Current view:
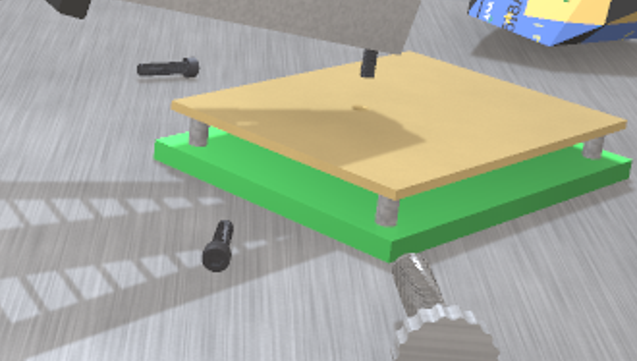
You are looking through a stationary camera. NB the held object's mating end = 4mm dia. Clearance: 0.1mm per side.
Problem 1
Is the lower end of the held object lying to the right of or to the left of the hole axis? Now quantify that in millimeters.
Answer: Right, 0.5 mm

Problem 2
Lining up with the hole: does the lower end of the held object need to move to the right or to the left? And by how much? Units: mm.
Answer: Left, 0.5 mm

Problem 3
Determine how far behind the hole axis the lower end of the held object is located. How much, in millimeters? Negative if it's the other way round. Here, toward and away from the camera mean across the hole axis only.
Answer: -0.2

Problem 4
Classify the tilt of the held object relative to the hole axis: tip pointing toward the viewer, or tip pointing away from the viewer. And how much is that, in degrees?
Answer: Can't tell exactly from this view: somewhere between 28° toward and 4° away. I'd look again from closer, or from another side.

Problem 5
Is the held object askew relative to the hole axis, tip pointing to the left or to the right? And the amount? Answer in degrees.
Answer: Left, 2°

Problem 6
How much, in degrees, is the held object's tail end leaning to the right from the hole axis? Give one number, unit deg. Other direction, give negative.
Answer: 2

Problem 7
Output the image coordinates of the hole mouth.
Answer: [360, 108]

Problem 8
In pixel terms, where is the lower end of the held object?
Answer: [366, 76]

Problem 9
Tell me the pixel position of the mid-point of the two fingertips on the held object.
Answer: [396, 19]

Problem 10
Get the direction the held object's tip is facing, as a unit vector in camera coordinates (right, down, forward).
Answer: [-0.12, 0.96, 0.26]

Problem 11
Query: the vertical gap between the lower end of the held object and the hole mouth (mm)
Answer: 8.8 mm

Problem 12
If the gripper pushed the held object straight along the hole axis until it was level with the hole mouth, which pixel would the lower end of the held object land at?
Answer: [362, 108]

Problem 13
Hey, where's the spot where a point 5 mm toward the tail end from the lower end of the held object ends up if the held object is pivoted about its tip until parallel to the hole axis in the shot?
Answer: [369, 58]
